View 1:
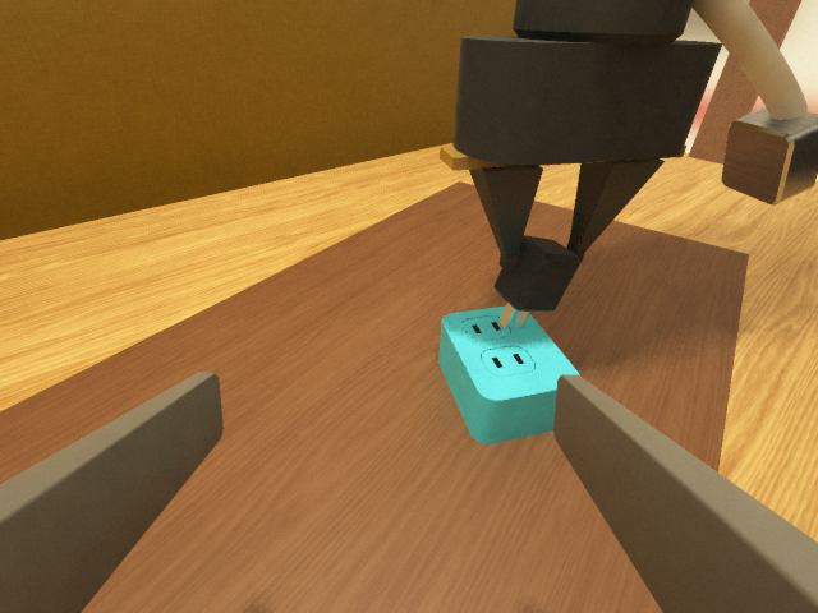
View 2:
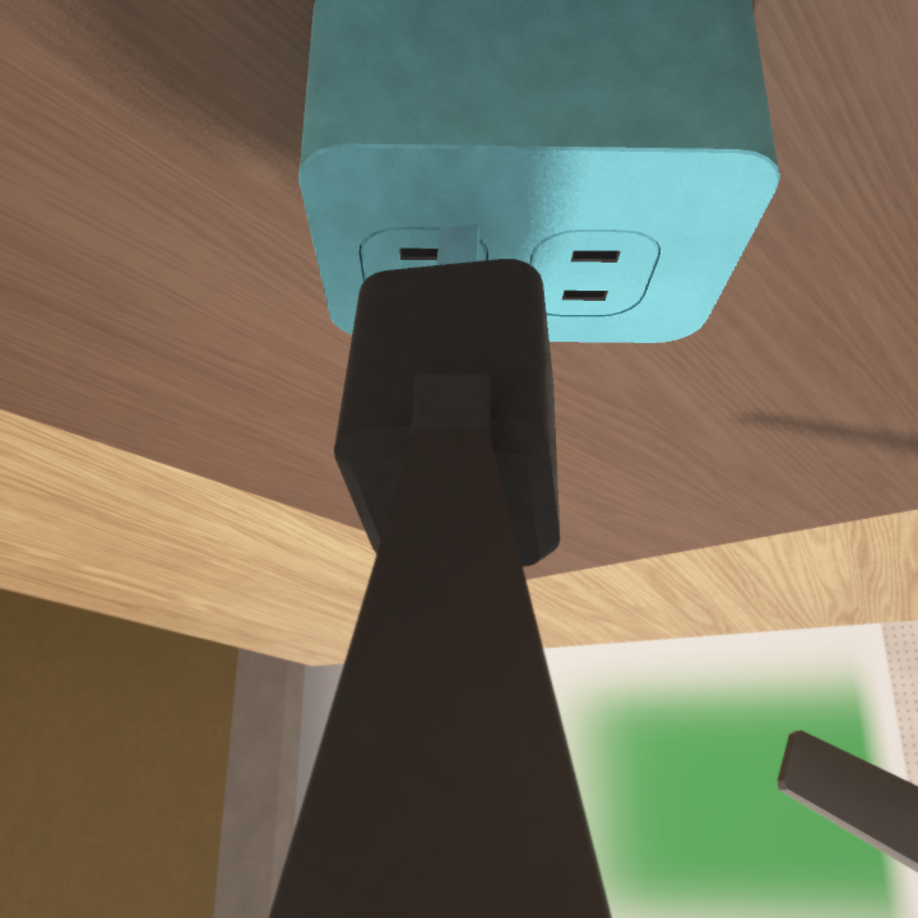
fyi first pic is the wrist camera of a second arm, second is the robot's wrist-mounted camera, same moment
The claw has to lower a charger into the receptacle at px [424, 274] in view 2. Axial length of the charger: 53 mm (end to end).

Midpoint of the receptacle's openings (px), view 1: [486, 327]
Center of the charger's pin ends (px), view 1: [510, 326]
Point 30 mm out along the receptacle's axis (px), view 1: [493, 285]
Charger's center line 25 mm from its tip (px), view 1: [528, 290]
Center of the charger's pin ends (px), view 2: [465, 259]
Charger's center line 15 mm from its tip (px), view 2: [462, 320]
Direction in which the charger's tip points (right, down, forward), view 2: [0.04, -0.78, 0.62]
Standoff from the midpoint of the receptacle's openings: 4.5 mm
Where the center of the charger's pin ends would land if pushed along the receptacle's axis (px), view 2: [465, 237]
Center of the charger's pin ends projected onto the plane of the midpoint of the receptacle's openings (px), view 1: [508, 332]

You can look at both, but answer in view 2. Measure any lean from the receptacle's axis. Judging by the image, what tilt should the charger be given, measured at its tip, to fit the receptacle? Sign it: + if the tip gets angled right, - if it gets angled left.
-2°

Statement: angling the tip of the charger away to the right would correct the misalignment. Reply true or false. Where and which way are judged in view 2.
false

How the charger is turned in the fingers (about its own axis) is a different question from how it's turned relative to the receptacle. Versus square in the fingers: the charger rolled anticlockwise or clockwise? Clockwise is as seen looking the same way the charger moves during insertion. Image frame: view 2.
Anticlockwise

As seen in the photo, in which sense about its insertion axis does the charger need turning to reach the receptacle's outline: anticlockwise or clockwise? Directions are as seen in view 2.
clockwise

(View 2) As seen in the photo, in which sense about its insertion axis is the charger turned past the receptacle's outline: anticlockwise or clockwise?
anticlockwise

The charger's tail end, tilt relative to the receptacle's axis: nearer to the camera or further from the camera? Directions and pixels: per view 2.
Nearer

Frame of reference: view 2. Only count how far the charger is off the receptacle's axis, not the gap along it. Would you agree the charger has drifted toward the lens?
Yes

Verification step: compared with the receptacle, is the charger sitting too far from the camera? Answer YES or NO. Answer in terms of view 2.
NO
